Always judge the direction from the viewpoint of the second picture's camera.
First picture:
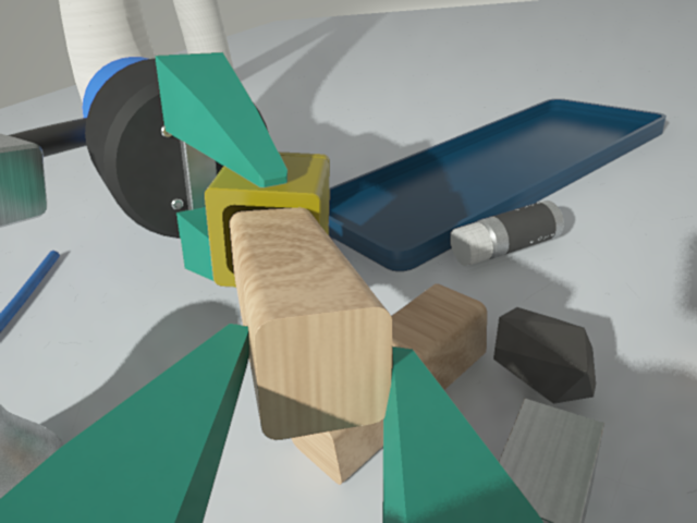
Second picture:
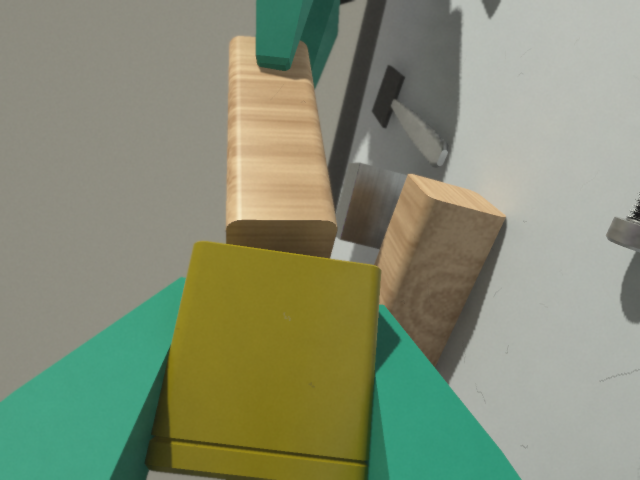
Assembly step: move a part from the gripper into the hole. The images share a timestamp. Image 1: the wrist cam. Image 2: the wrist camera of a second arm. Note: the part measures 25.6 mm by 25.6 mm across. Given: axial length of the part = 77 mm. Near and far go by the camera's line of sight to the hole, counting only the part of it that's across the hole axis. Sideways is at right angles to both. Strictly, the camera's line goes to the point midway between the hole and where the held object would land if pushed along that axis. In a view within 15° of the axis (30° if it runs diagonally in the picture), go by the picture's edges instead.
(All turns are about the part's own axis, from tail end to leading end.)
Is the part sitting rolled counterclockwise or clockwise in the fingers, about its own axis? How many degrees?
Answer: 9° clockwise
